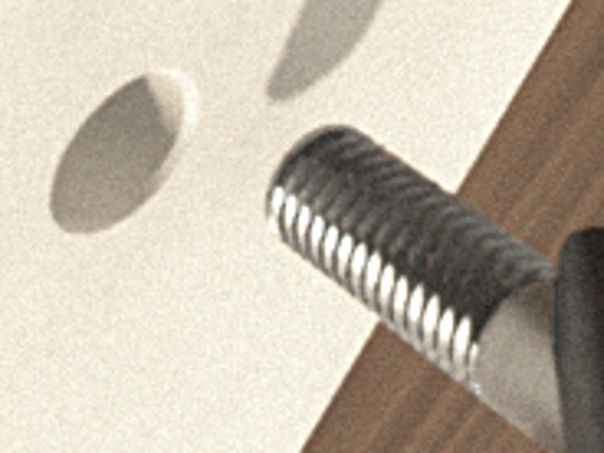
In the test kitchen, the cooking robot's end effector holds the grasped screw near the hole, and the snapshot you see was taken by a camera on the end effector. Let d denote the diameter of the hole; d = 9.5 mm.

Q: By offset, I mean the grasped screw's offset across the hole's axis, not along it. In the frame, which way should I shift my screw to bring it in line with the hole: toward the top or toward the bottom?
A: bottom
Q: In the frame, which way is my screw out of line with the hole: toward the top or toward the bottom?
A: top
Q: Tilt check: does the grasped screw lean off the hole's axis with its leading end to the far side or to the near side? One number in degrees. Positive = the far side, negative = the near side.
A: 18
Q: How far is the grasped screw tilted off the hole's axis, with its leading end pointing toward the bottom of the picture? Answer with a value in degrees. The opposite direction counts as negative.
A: 2
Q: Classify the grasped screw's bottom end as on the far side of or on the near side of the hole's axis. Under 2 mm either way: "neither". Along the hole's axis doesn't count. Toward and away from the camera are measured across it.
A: far side
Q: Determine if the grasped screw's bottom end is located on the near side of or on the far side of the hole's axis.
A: far side
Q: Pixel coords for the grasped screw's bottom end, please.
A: (317, 183)
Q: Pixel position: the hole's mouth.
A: (125, 154)
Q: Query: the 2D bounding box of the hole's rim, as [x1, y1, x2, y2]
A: [57, 77, 191, 227]
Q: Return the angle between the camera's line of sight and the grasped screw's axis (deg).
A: 47°
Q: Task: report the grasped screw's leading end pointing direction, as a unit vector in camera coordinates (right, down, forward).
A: [-0.57, -0.54, 0.62]
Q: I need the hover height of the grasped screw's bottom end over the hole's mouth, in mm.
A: 4 mm
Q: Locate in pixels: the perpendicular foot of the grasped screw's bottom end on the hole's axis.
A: (175, 197)
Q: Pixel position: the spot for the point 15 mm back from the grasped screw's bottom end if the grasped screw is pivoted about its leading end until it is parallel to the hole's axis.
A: (507, 342)
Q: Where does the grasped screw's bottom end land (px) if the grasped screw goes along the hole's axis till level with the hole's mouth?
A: (270, 144)
